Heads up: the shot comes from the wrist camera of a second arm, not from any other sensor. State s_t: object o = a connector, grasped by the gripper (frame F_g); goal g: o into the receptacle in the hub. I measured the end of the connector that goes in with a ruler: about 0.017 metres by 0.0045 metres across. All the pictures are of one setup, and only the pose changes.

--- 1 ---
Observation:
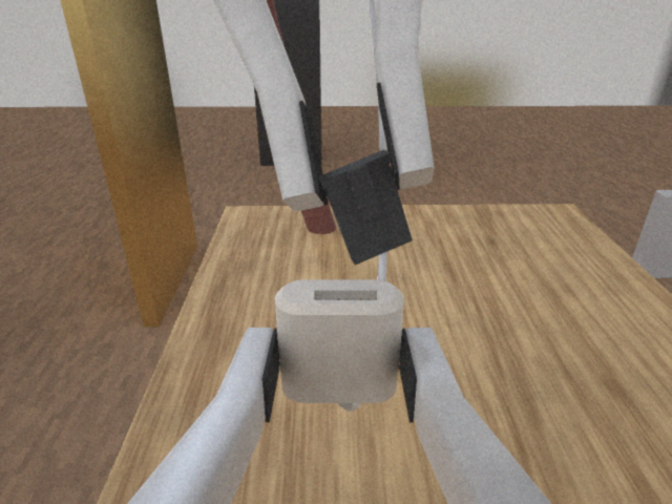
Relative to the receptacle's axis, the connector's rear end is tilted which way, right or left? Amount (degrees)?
left, 19 degrees

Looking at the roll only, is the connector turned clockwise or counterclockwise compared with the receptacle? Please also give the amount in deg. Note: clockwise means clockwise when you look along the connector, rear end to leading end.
counterclockwise, 14 degrees

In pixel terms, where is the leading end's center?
(381, 250)

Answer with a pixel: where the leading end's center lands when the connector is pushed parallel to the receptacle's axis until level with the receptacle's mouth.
(380, 283)

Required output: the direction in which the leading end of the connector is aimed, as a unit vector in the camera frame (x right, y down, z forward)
[0.32, 0.84, 0.44]

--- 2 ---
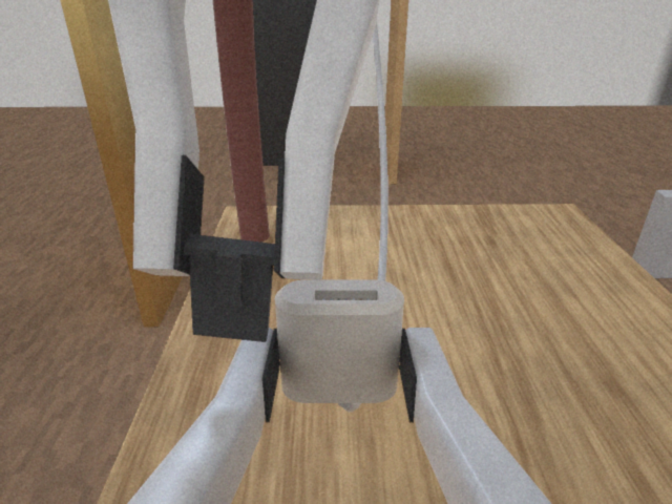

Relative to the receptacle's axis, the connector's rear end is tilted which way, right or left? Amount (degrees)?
right, 7 degrees

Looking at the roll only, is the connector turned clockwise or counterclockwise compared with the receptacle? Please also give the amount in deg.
0 degrees

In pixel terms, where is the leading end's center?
(231, 332)

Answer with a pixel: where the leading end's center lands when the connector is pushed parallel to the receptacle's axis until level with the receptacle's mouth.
(232, 337)

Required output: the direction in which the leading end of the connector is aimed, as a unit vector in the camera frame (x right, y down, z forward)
[-0.14, 0.81, 0.57]

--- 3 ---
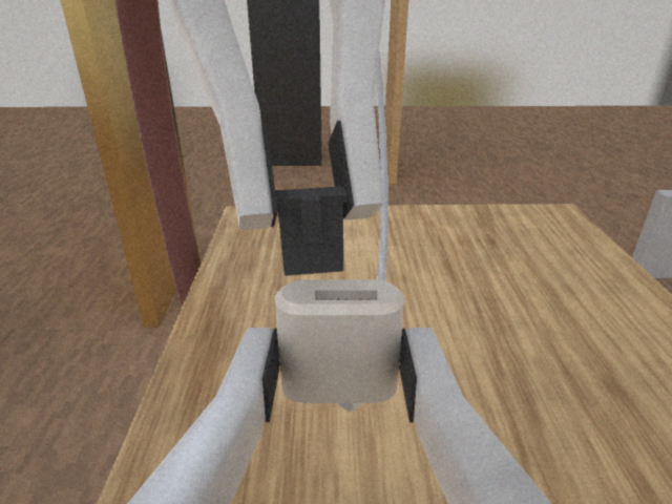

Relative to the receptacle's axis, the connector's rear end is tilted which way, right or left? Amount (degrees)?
left, 1 degree

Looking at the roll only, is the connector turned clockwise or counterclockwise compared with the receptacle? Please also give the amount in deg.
counterclockwise, 7 degrees

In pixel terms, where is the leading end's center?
(313, 269)

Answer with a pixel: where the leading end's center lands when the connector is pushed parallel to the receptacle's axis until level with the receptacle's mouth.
(313, 274)

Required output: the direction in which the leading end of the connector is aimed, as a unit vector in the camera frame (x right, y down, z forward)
[0.01, 0.81, 0.59]

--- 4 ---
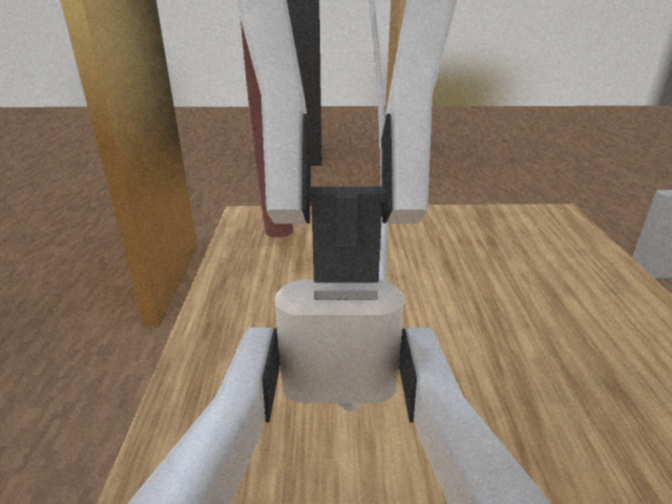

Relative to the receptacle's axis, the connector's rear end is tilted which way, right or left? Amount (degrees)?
0 degrees

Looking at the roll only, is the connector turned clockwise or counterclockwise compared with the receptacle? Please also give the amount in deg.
0 degrees

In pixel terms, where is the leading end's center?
(346, 278)

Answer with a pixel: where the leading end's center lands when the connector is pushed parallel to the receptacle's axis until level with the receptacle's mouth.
(346, 295)

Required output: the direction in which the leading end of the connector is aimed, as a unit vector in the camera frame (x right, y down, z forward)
[0.00, 0.87, 0.49]

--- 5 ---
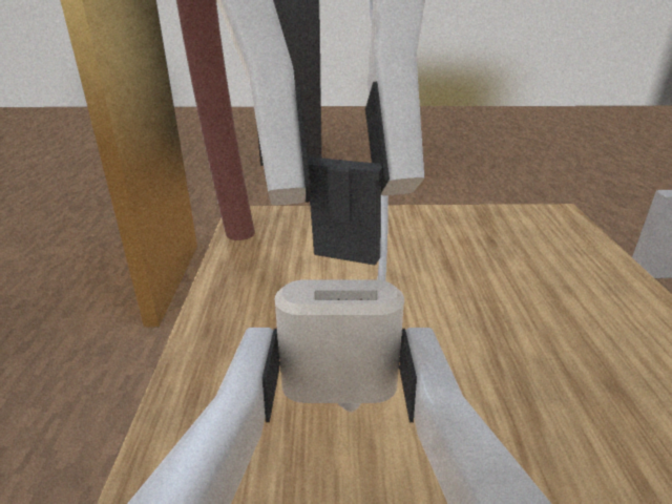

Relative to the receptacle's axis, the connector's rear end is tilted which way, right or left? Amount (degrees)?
left, 2 degrees

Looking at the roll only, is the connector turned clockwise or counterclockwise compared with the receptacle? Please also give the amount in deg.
clockwise, 21 degrees

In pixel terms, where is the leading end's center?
(346, 256)

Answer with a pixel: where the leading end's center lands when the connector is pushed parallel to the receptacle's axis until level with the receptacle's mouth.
(346, 295)

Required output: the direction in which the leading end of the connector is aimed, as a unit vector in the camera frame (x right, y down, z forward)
[0.04, 0.85, 0.52]

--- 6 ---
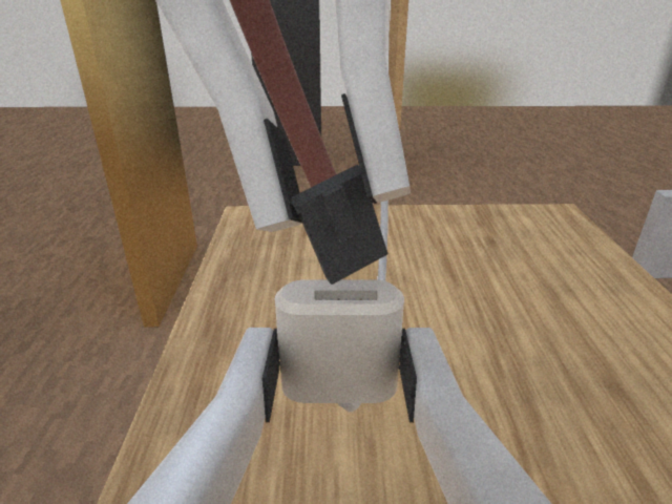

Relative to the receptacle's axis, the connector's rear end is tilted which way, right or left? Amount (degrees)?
left, 17 degrees

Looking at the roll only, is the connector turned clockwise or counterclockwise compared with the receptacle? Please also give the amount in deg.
counterclockwise, 23 degrees

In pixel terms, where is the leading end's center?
(356, 266)

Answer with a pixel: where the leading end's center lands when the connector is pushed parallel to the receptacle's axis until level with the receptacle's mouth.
(356, 295)

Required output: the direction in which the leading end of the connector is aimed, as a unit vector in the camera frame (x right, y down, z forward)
[0.30, 0.75, 0.59]

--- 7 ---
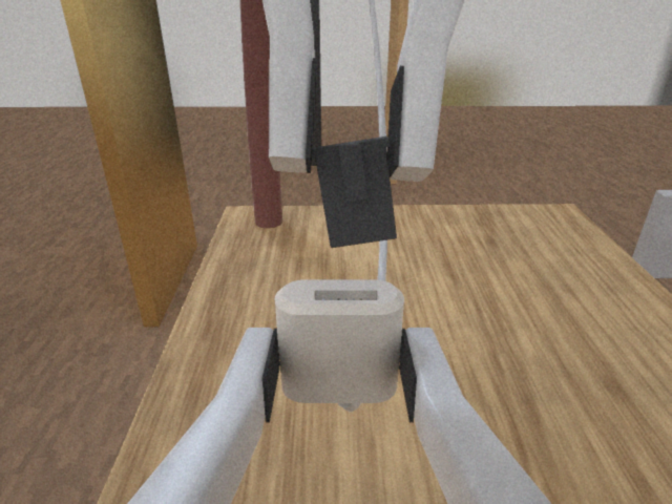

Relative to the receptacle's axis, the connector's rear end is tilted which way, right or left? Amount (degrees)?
left, 9 degrees

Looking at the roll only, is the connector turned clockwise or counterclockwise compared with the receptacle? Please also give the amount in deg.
0 degrees

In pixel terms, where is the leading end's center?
(363, 241)

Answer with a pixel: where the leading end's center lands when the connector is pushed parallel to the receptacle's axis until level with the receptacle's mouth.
(361, 292)

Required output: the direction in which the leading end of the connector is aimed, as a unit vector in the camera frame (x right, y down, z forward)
[0.15, 0.93, 0.32]
